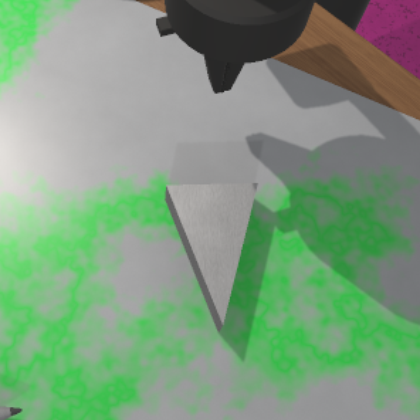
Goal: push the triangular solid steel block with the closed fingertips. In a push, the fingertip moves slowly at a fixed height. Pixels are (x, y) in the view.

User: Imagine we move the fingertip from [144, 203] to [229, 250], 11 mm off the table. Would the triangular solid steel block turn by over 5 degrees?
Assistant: No.
